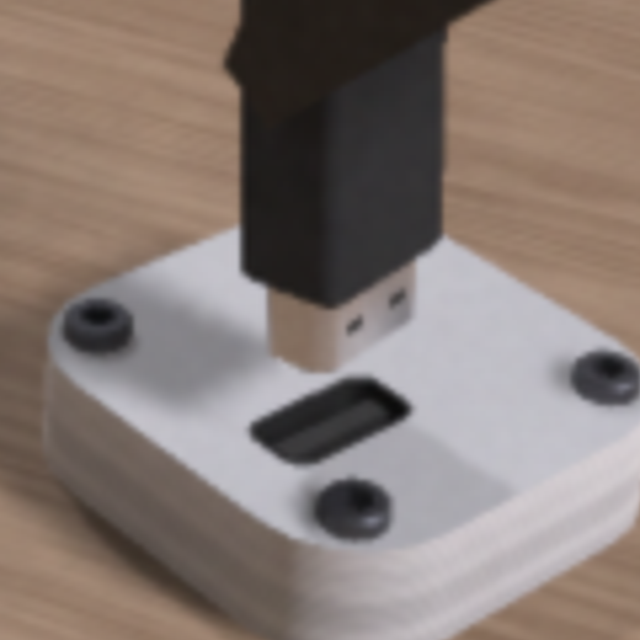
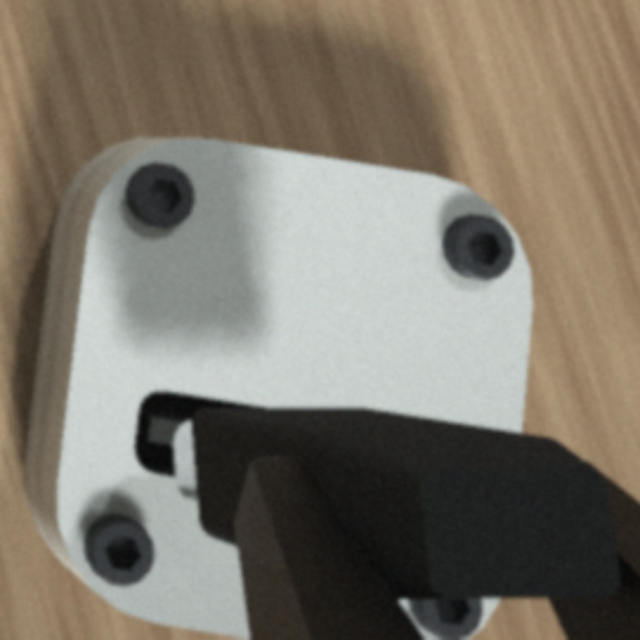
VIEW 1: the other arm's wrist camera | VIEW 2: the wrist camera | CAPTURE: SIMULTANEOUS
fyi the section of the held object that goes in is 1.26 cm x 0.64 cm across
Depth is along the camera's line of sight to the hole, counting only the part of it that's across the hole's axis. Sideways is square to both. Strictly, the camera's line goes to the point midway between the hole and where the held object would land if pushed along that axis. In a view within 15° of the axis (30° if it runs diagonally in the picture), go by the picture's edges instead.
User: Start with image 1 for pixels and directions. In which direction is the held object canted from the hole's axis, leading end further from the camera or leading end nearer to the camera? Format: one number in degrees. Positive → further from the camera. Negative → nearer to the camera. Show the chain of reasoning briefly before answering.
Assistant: If it were straight, the held object would be seen about 58° from end-on
It's seen about 62° from end-on
Its back end leans 62 - 58 = 4° further from the camera, so its leading end points nearer to the camera
Answer: -4
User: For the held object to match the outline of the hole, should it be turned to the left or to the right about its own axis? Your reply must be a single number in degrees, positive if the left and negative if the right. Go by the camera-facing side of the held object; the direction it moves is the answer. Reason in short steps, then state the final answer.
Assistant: Across its leading end, its midline runs from (307, 321) to (375, 347)
Matched to the hole, that would run from (312, 318) to (370, 349)
So it's rolled about 9° to the right
Answer: +9
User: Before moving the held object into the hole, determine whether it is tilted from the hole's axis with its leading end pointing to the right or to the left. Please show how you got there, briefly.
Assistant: Leading end at (341, 334)
10 mm back along its center line: (342, 211)
If it were straight, that would be at (352, 216)
The difference has a component of 9.7 px to the left
At about 13.36 px/mm, that's 9.7 / 13.36 = 0.7 mm
Its back end leans asin(0.7 / 10) = 4° that way, so its leading end points to the right
Answer: Right
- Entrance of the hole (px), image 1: (331, 419)
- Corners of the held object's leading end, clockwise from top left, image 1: (255, 354), (357, 290), (424, 314), (324, 381)
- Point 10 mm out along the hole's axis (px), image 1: (341, 304)
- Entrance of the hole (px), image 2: (212, 440)
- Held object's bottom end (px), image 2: (252, 461)
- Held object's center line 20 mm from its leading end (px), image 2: (383, 496)
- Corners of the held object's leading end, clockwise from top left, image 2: (170, 420), (325, 419), (334, 503), (177, 505)
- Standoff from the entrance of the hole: 7.4 mm
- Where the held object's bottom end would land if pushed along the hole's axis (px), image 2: (214, 442)
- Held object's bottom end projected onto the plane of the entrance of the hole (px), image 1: (333, 419)
